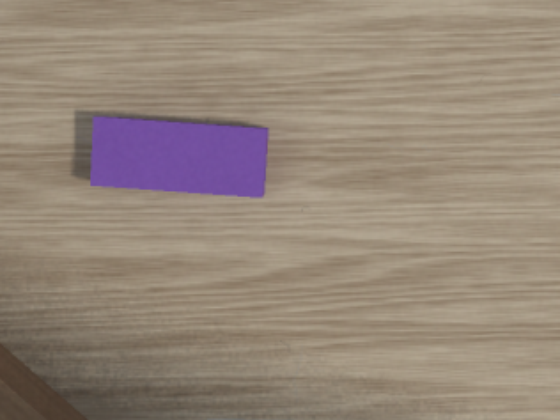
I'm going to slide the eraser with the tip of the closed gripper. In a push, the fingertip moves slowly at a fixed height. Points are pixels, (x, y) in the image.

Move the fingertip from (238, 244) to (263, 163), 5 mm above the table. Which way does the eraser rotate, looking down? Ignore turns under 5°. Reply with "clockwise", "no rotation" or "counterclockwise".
counterclockwise
